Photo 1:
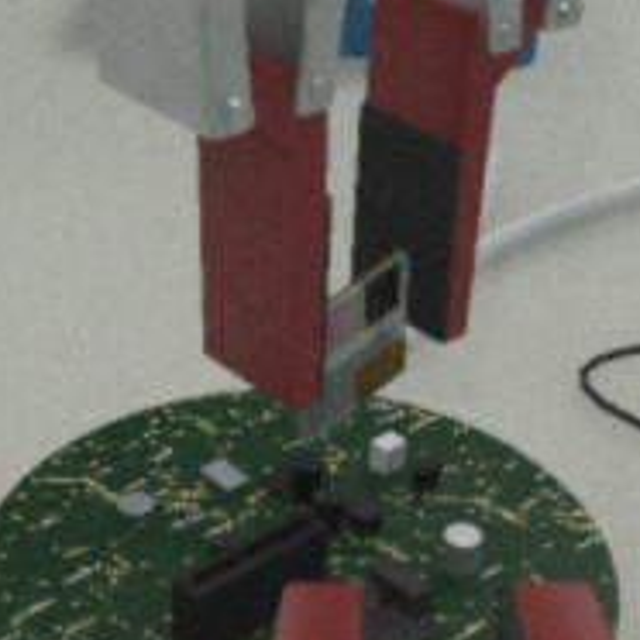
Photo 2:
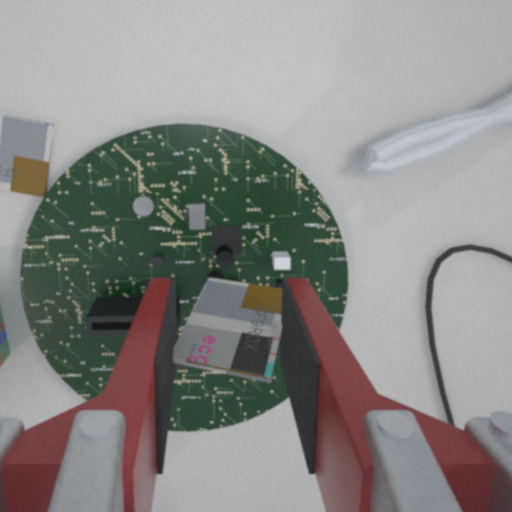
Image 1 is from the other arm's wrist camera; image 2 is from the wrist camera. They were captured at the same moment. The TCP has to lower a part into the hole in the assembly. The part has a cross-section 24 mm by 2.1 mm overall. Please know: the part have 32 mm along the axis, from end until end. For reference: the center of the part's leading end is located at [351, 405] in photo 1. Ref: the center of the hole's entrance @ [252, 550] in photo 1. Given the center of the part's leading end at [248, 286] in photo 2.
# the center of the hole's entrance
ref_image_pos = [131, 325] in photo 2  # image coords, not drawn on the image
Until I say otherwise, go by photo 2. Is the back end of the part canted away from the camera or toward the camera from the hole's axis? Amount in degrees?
Away, 15°
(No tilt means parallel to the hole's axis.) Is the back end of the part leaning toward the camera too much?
No
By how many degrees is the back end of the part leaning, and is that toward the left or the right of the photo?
15°, toward the left.
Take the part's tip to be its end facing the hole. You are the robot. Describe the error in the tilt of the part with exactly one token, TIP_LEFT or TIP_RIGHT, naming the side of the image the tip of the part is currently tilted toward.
TIP_RIGHT
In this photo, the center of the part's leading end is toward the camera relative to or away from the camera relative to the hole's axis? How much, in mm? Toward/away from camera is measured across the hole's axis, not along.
Toward, 18.6 mm
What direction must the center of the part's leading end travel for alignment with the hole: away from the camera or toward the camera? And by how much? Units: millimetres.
Away, 18.6 mm
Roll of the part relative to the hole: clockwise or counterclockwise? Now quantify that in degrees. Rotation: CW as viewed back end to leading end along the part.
Clockwise, 1°
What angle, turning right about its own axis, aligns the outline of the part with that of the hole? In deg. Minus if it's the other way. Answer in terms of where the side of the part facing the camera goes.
-1
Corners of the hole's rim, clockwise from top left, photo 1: [186, 578], [303, 515], [314, 523], [197, 586]
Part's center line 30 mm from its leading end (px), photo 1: [349, 297]
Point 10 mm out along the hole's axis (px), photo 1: [253, 498]
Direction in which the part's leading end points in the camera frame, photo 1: [0.01, 0.67, 0.75]
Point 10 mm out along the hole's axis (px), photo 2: [125, 343]
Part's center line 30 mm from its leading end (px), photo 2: [221, 363]
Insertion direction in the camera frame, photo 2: [0.00, -0.19, 0.98]
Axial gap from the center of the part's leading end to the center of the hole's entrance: 5.1 mm
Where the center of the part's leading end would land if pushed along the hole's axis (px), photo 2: [247, 279]
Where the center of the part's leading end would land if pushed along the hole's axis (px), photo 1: [350, 429]
